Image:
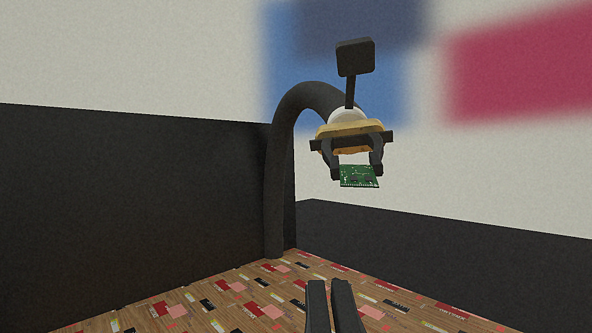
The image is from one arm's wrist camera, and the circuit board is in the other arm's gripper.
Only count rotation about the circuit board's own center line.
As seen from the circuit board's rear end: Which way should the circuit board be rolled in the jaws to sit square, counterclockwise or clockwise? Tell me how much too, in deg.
8° clockwise
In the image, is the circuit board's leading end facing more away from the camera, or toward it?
Toward
